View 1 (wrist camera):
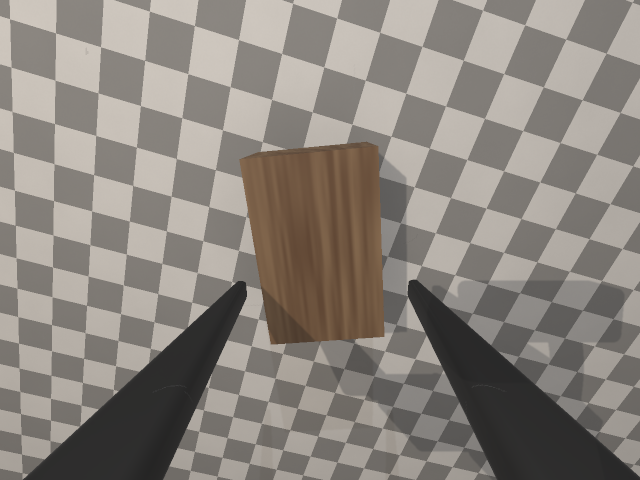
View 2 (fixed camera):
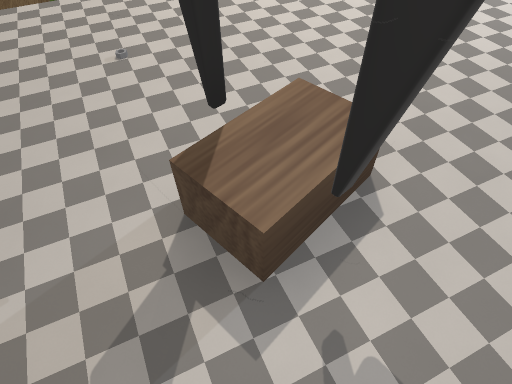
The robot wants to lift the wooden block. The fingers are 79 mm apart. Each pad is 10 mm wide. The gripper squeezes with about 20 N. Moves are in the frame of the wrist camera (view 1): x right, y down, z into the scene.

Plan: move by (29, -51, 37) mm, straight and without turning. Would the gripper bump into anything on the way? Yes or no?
Yes

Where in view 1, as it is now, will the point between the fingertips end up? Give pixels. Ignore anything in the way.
(372, 195)

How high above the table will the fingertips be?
-1 mm

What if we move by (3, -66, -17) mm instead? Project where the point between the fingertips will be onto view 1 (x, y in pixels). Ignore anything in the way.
(333, 144)

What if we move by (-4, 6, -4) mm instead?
(319, 303)

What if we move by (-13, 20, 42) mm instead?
(303, 310)
